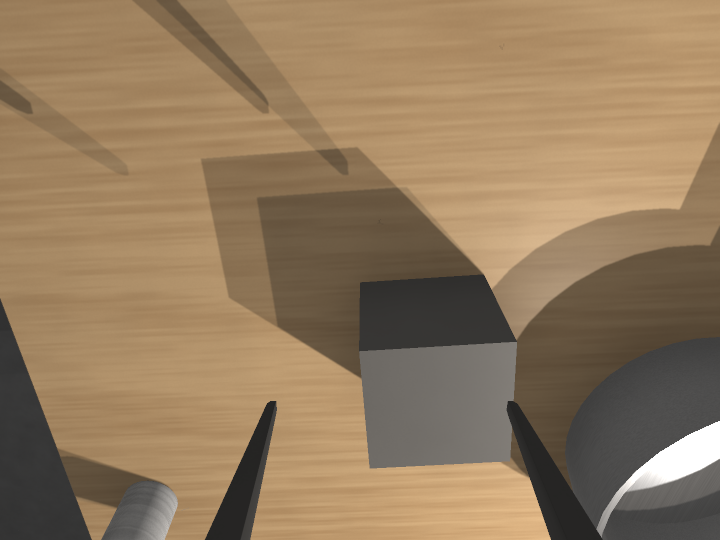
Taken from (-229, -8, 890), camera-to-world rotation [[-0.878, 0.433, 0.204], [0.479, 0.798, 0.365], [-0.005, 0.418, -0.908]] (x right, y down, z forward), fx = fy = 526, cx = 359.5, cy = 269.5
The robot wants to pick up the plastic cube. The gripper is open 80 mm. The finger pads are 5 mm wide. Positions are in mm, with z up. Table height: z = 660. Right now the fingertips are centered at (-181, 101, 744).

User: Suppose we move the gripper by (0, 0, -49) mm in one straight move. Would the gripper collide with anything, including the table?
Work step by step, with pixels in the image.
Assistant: Path of the gripper's tip: (391, 405) to (386, 331)
Height above the table: 84 mm to 35 mm
After 25 mm, a finger hits the plastic cube at (491, 368).
Answer: Yes.

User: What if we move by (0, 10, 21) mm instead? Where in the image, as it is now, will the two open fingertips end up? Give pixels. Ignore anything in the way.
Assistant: (284, 471) and (536, 472)

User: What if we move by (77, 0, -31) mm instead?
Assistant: (135, 427) and (320, 427)

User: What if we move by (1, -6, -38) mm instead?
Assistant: (280, 335) and (476, 335)

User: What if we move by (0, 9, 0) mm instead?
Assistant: (290, 424) and (517, 424)
